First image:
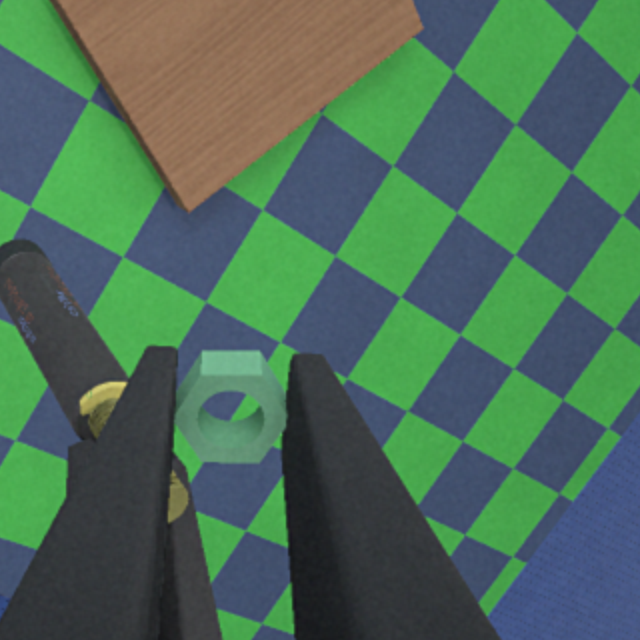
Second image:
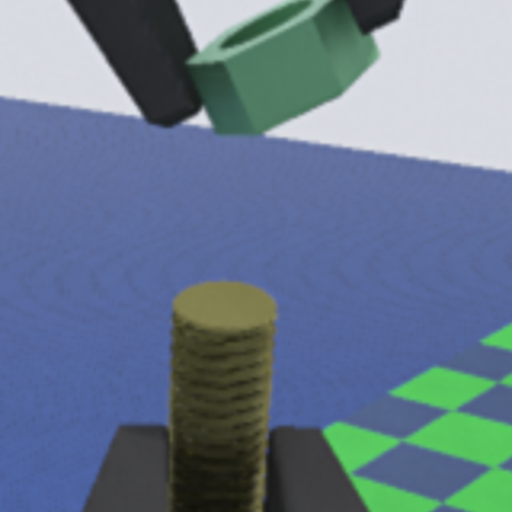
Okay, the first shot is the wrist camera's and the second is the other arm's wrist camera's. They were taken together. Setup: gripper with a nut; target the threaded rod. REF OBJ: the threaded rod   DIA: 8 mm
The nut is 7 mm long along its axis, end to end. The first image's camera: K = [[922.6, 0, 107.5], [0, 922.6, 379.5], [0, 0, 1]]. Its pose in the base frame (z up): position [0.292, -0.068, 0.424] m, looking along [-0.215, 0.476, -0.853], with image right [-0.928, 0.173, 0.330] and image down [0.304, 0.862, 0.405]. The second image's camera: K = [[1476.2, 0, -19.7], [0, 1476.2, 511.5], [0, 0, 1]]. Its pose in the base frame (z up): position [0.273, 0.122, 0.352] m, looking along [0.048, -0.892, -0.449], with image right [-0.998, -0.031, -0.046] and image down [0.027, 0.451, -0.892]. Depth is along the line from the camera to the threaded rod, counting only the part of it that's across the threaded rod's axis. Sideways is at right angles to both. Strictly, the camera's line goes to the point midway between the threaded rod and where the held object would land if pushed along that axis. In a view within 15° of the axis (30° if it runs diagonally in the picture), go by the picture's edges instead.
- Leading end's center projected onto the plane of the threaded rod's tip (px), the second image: (292, 172)
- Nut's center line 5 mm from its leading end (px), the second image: (274, 44)
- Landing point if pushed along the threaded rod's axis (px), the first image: (208, 367)
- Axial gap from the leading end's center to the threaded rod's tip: 7 mm

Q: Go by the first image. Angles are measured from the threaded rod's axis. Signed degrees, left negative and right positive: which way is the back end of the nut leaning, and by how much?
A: -19°

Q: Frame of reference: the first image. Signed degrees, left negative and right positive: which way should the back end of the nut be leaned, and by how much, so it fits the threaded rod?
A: +19°
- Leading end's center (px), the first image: (230, 393)
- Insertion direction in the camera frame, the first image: [-0.35, -0.54, 0.76]

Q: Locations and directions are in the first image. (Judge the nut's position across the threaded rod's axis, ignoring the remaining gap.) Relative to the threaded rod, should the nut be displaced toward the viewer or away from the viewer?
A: Away from the viewer
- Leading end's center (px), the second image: (297, 98)
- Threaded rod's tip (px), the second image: (224, 303)
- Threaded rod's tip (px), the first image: (166, 506)

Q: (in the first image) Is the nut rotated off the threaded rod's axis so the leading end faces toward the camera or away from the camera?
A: Away

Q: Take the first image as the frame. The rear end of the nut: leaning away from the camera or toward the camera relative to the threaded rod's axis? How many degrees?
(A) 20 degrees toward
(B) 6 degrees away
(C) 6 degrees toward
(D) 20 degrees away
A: A

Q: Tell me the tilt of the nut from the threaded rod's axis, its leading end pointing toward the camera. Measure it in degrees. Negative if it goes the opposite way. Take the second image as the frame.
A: 7

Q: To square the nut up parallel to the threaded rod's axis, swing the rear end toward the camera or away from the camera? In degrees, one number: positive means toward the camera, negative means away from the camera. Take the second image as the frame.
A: 7
